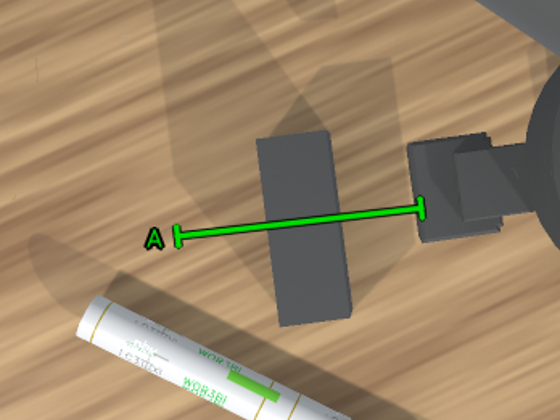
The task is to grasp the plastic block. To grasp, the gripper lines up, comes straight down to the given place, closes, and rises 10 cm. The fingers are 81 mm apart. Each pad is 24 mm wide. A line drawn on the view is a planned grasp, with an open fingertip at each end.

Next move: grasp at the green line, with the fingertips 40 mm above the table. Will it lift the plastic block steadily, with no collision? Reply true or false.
false
